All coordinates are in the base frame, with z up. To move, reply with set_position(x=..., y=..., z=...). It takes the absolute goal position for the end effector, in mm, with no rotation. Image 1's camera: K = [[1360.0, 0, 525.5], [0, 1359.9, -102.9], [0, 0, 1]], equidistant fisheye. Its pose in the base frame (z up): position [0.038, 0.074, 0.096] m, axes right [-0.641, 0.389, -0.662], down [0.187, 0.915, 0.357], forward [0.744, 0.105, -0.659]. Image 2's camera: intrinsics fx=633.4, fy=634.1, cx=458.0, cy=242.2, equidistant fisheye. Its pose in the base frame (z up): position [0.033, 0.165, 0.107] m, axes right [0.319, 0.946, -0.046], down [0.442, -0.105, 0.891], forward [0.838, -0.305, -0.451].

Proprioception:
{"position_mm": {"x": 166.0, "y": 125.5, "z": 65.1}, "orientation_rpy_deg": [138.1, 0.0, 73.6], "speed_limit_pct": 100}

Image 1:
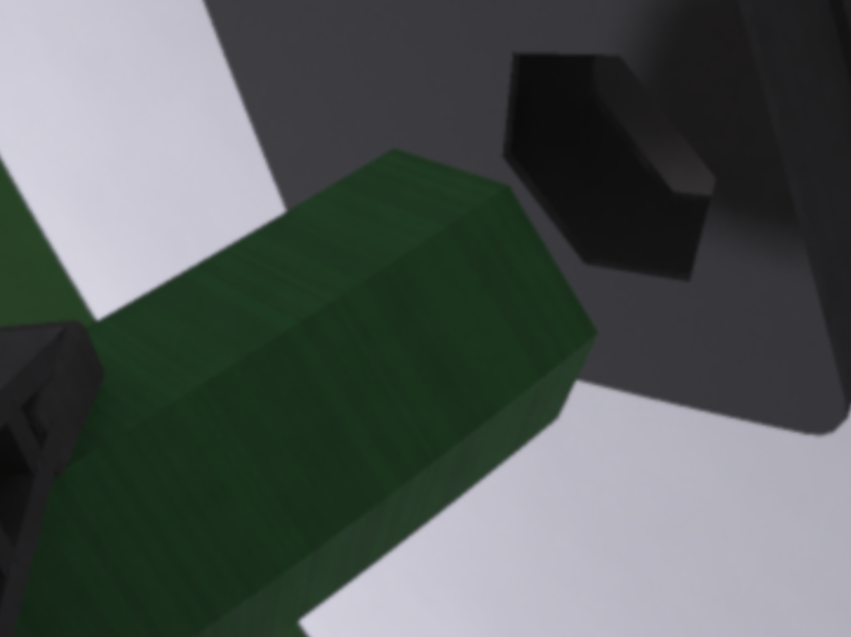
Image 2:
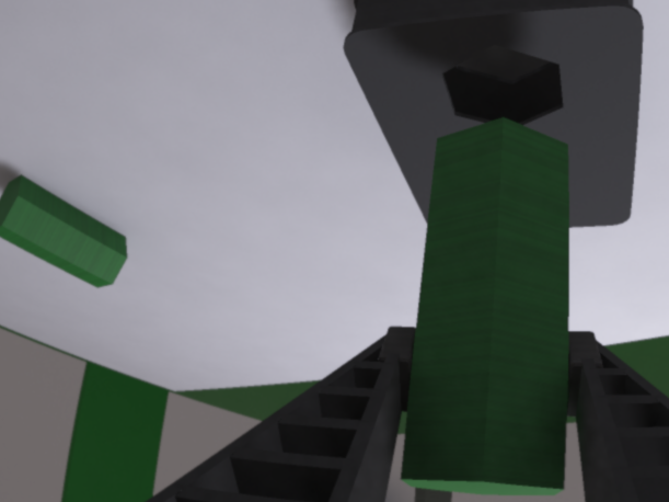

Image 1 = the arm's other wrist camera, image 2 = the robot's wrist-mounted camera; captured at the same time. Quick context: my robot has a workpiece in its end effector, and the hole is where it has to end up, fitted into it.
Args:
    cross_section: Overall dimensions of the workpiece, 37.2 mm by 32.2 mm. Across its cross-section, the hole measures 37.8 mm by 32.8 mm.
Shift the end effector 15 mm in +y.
set_position(x=166.0, y=140.5, z=65.1)
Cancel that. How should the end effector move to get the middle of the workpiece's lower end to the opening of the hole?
set_position(x=170.2, y=124.8, z=37.4)
